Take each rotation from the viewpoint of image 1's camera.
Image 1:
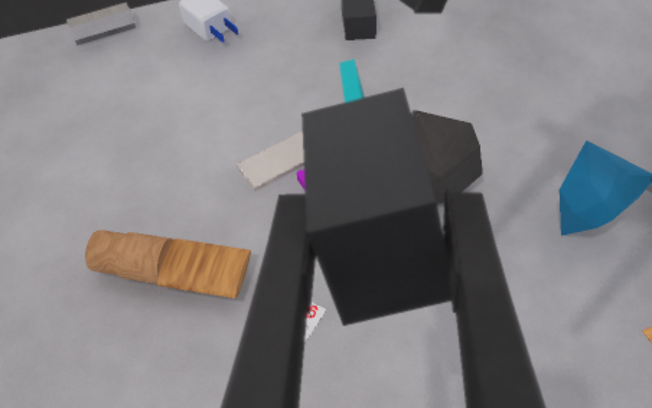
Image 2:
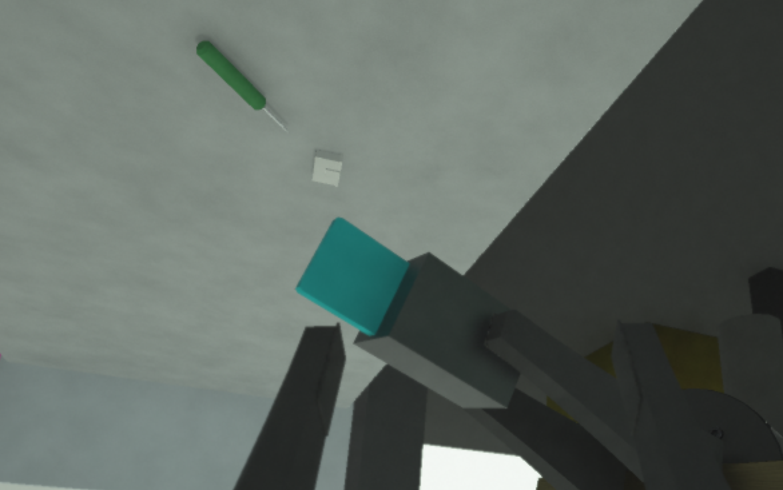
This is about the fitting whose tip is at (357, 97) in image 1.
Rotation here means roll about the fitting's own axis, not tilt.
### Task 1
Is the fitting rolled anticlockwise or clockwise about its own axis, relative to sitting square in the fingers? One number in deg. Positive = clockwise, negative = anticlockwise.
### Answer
-12
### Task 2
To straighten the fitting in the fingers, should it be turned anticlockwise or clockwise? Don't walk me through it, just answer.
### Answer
clockwise
